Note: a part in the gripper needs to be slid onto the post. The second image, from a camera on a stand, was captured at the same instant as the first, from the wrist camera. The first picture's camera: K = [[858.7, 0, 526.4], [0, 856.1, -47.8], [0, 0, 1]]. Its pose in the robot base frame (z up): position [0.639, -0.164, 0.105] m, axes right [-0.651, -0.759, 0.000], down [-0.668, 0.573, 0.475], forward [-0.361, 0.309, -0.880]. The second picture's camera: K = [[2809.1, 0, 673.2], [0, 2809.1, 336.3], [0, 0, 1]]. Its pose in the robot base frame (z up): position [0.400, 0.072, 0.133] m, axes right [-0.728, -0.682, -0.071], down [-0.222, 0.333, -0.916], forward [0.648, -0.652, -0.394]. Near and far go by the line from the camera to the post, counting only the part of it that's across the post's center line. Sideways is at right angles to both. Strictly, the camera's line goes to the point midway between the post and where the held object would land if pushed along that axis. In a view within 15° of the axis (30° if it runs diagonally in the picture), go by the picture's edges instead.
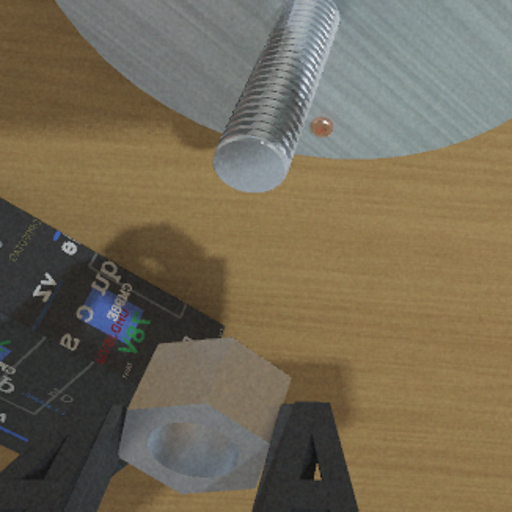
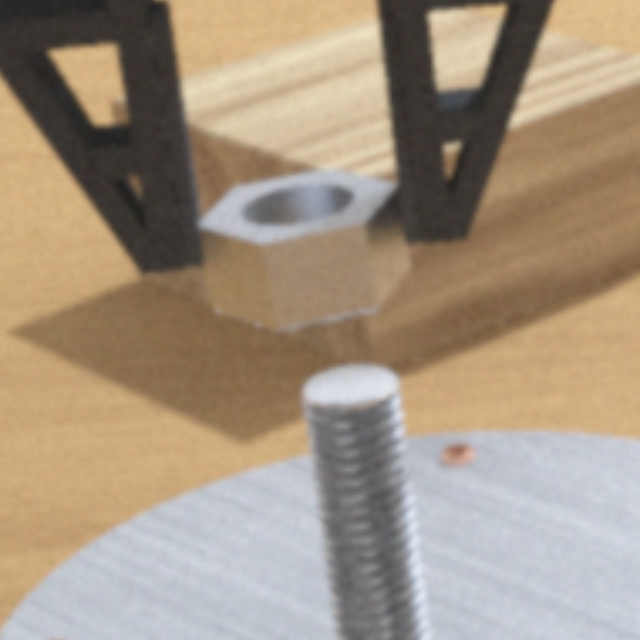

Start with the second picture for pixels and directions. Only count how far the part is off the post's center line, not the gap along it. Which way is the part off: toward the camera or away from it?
Toward the camera, 18.3 mm.

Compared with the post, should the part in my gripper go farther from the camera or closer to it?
It should go farther from the camera.
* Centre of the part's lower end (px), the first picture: (219, 381)
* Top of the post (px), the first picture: (249, 166)
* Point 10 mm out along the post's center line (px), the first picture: (225, 225)
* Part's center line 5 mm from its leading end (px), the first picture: (204, 421)
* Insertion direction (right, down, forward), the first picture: [0.00, -0.47, 0.88]
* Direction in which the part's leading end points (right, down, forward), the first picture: [0.04, -0.48, 0.88]
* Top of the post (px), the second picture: (349, 383)
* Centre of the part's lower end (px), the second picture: (312, 291)
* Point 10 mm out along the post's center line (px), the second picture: (338, 291)
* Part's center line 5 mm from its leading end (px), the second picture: (304, 240)
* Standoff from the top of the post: 17.6 mm
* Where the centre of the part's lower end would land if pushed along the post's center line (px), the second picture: (335, 464)
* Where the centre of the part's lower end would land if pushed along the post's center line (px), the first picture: (259, 266)
